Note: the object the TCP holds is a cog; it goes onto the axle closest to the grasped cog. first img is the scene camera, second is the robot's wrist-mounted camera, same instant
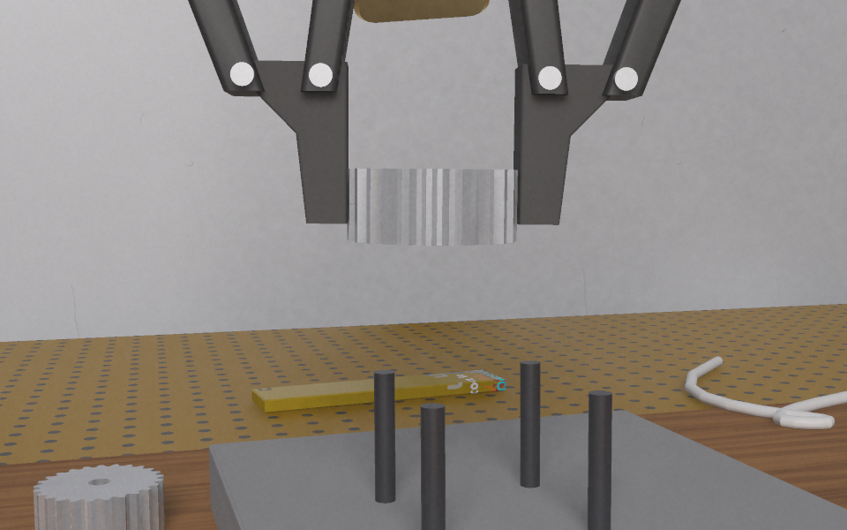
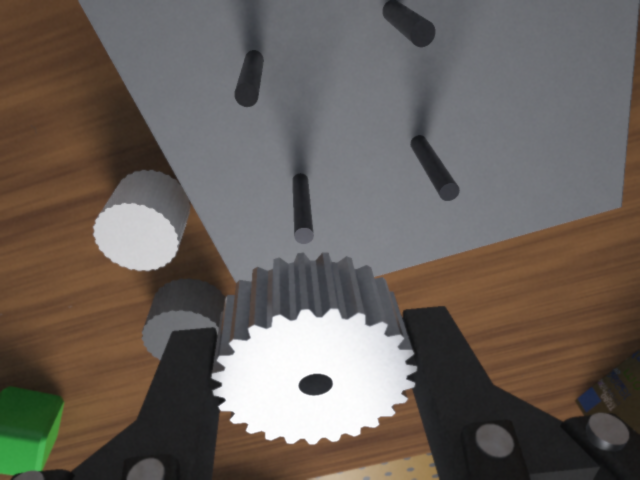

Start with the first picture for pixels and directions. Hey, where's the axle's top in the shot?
x=432, y=405
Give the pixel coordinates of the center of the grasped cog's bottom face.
x=431, y=240
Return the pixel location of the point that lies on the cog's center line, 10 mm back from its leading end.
x=432, y=191
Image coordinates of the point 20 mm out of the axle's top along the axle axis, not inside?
x=432, y=309
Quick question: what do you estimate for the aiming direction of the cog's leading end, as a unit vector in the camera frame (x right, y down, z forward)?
[-0.01, 1.00, 0.09]
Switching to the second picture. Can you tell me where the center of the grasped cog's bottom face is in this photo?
x=310, y=323
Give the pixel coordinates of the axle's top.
x=304, y=236
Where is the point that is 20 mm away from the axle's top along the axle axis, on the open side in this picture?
x=307, y=285
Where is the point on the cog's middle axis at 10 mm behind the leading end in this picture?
x=313, y=364
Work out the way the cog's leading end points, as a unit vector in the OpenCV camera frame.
[-0.08, -0.57, 0.82]
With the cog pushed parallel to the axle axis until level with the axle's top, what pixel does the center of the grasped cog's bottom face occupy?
x=303, y=229
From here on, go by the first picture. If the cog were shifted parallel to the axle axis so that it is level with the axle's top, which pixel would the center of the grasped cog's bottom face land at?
x=432, y=403
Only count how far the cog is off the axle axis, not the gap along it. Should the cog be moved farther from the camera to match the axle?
No
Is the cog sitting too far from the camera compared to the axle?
Yes
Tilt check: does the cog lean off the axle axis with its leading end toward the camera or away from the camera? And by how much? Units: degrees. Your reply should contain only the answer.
0°
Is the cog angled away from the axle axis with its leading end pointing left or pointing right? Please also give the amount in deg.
1° left
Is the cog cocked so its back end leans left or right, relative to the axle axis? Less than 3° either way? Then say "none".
none
